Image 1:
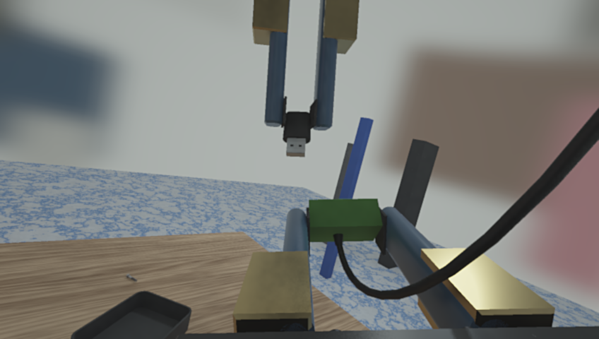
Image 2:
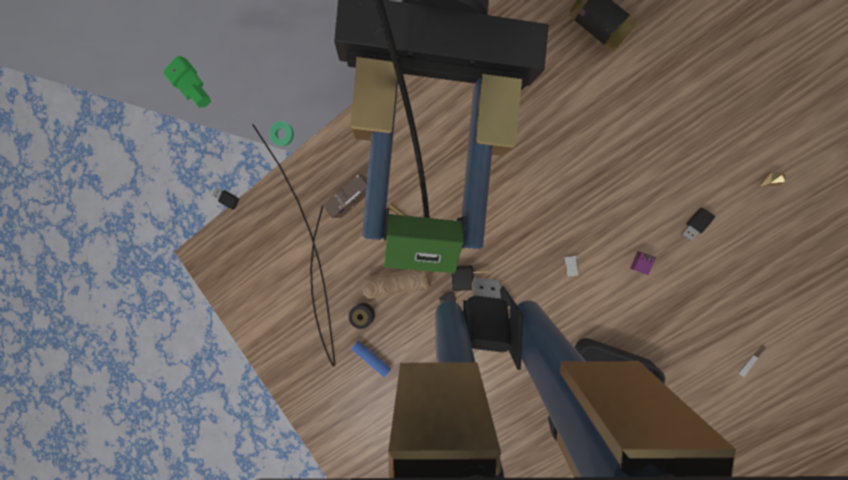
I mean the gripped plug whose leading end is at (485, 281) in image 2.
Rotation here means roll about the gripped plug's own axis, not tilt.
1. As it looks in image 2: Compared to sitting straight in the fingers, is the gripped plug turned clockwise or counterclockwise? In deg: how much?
Clockwise, 8°
